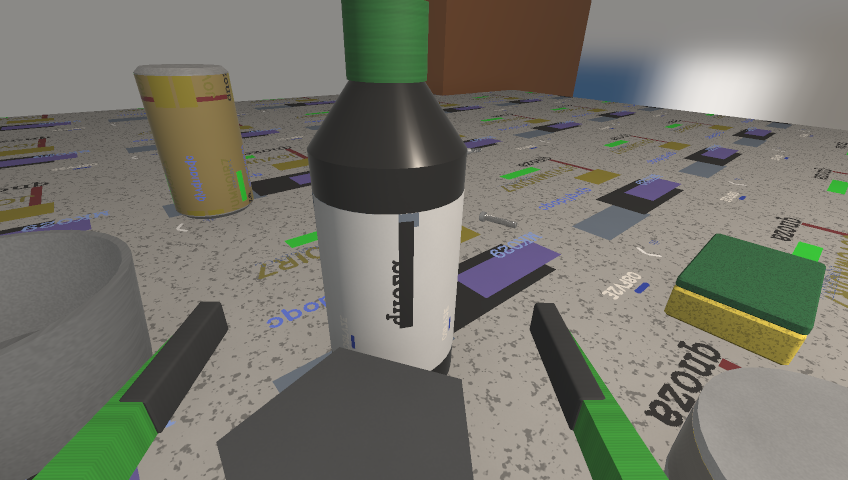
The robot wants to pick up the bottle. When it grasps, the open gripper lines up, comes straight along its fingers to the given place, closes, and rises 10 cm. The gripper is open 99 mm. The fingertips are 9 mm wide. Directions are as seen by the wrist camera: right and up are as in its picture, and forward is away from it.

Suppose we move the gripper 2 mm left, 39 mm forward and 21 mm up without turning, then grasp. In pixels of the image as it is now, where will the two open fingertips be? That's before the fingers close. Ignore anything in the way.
[270, 248] and [501, 250]

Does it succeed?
Yes.
